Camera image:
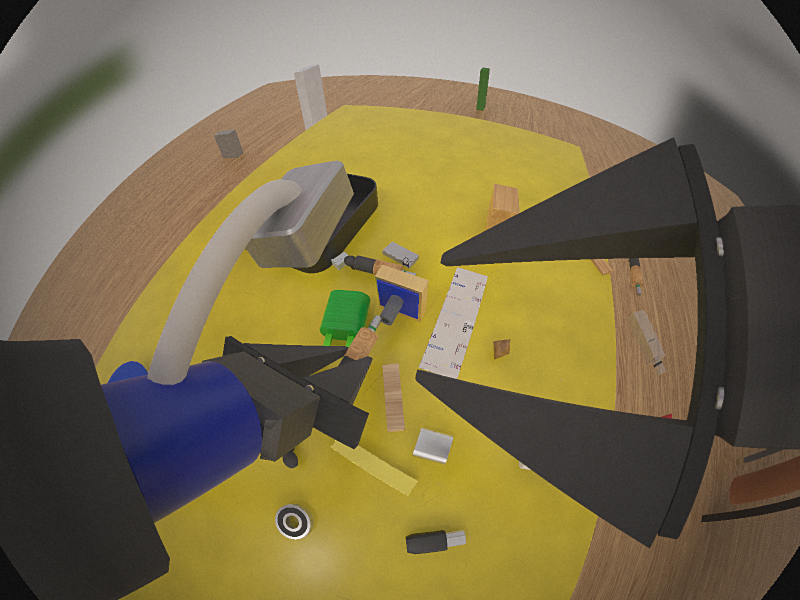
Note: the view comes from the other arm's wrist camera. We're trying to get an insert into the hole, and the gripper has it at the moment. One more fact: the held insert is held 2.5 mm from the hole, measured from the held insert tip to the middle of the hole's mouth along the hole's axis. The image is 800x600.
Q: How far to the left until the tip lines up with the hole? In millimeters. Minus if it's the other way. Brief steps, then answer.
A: Tip at (378, 317), hole at (385, 320)
Gap along the axis ≈ 2.5 mm
Pushed straight in, it lands at (379, 315)
Its miss has a component of 7.3 px to the left
Scale that way ≈ 1.11 px/mm
Offset = 7.3 / 1.11 = 6.6 mm
Final answer: -6.6
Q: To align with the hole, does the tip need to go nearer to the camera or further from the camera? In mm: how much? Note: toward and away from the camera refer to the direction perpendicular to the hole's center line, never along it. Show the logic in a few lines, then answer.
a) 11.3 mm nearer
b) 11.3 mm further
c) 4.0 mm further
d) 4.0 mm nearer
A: Tip at (378, 317), hole at (385, 320)
Gap along the axis ≈ 2.5 mm
Pushed straight in, it lands at (379, 315)
Its miss has a component of 1.9 px nearer to the camera
Scale that way ≈ 0.48 px/mm
Offset = 1.9 / 0.48 = 4.0 mm
Final answer: c
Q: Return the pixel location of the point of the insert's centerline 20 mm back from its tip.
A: (367, 336)
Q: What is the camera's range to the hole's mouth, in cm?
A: 26.4 cm
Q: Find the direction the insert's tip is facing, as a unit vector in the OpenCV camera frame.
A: [0.44, -0.75, 0.49]
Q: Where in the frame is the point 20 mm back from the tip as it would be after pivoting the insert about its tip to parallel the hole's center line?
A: (368, 336)
